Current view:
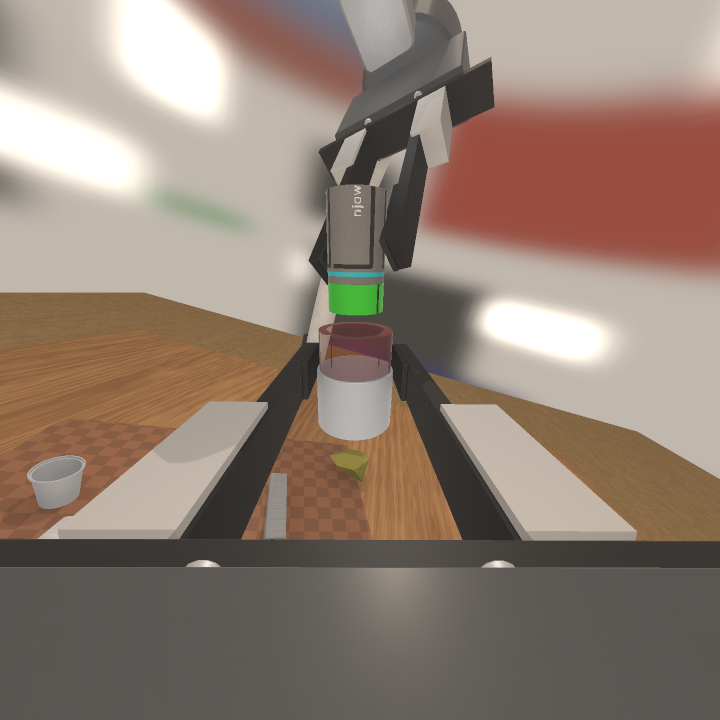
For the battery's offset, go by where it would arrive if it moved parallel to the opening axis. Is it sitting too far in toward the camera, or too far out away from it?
Too far in toward the camera
